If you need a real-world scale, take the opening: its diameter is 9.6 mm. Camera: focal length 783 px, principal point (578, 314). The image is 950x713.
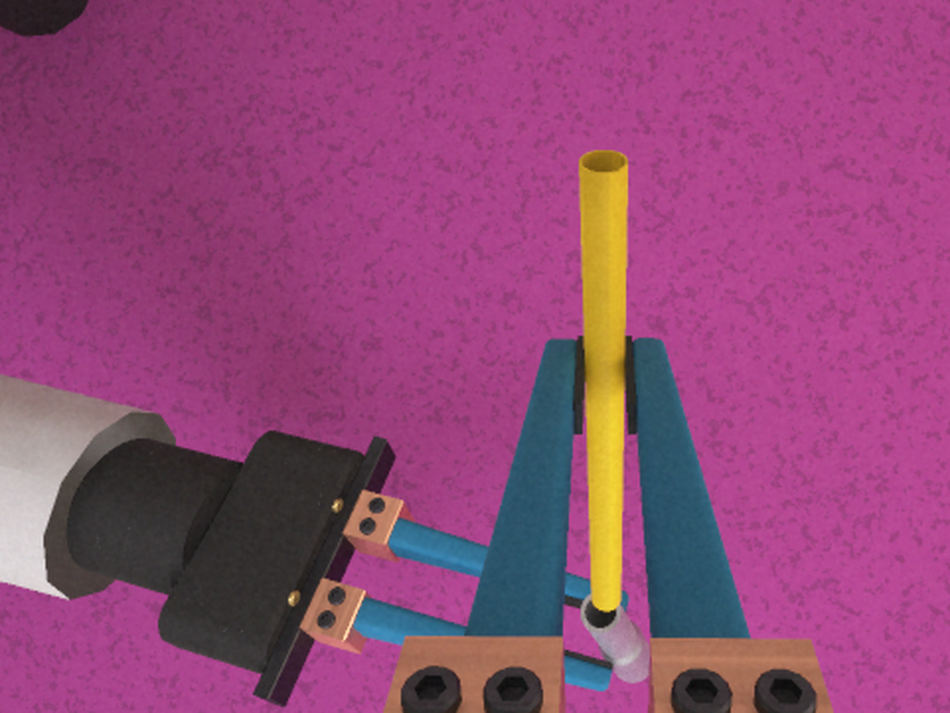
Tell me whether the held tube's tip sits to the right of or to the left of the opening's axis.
Right

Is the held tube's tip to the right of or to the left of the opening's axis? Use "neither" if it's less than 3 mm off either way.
Right

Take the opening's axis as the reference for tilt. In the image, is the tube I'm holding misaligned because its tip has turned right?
No

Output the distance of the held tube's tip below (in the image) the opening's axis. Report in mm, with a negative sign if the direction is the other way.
1.6

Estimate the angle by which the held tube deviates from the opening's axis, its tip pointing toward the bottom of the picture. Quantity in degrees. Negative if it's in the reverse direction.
14

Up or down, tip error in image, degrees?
Down 14°

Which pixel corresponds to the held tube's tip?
(606, 597)

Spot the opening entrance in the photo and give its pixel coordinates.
(600, 611)

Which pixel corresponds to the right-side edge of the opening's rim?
(616, 610)

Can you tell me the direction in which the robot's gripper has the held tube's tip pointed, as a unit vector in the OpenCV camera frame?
[0.03, 0.77, 0.64]

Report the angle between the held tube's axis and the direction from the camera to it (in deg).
31 deg

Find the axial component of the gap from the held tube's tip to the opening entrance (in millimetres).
18.9 mm

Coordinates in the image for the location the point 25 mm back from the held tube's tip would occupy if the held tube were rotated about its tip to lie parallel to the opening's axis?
(588, 568)

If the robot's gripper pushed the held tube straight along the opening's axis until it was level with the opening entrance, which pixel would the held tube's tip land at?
(617, 615)
